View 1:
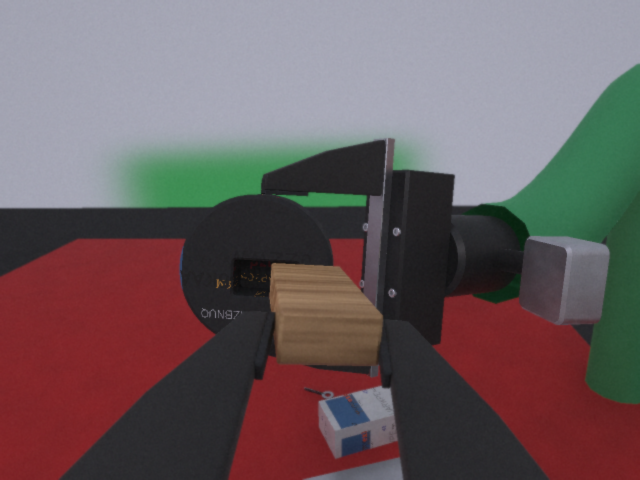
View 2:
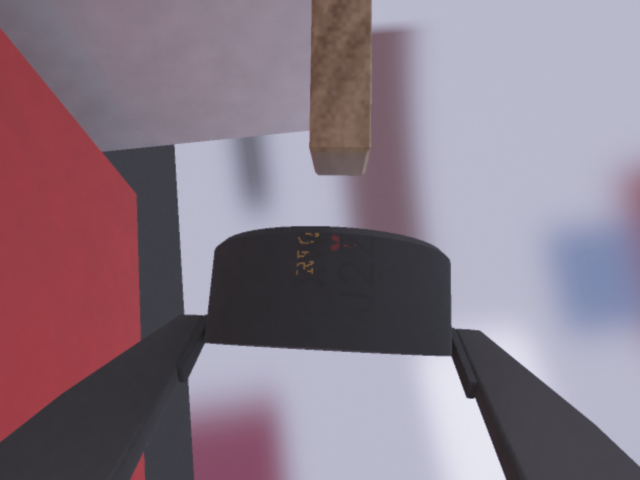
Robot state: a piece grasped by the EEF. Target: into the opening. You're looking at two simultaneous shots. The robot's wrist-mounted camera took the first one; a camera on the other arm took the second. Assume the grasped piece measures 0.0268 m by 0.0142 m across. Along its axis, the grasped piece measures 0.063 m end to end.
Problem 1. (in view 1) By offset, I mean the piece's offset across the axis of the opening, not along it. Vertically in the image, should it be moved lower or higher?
Lower
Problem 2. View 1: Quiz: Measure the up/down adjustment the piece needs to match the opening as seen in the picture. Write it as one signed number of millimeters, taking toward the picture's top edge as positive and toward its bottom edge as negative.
-2.7 mm
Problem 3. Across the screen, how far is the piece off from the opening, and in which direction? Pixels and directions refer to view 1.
18.4 mm to the right
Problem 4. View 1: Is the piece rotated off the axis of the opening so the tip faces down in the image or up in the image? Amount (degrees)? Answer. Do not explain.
3° up
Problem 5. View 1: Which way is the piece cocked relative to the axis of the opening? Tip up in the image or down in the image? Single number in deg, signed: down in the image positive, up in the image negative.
-3
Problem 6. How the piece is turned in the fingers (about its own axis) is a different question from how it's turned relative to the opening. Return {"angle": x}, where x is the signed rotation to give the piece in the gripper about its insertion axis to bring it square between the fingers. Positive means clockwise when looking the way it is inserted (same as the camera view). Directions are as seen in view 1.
{"angle": -2}
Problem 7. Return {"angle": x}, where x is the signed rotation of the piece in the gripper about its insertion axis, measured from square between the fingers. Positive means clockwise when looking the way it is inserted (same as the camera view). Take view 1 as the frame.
{"angle": 2}
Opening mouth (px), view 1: (265, 279)
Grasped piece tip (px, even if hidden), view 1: (304, 282)
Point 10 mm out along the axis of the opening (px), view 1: (261, 284)
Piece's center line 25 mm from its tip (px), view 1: (312, 299)
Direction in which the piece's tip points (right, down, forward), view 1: [-0.14, -0.15, 0.98]
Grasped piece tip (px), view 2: (339, 165)
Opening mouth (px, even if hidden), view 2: (322, 251)
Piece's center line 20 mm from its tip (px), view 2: (340, 89)
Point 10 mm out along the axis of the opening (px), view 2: (324, 218)
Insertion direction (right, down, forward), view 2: [-0.05, 0.97, -0.24]
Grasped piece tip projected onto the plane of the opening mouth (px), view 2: (336, 236)
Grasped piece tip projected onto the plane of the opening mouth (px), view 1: (307, 273)
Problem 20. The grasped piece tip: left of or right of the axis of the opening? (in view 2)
Right
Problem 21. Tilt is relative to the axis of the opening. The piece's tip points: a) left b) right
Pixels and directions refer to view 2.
b
